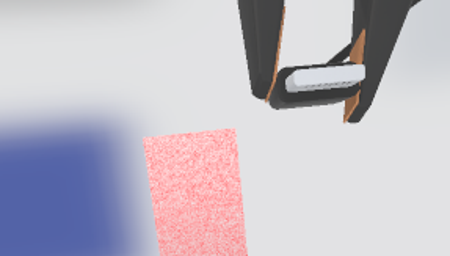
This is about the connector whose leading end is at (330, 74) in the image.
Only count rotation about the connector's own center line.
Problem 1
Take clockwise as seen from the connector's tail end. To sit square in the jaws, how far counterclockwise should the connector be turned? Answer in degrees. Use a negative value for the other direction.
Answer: 18.3
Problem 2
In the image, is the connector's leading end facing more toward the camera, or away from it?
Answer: toward
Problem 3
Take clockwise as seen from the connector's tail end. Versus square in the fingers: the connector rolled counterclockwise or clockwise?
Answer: clockwise
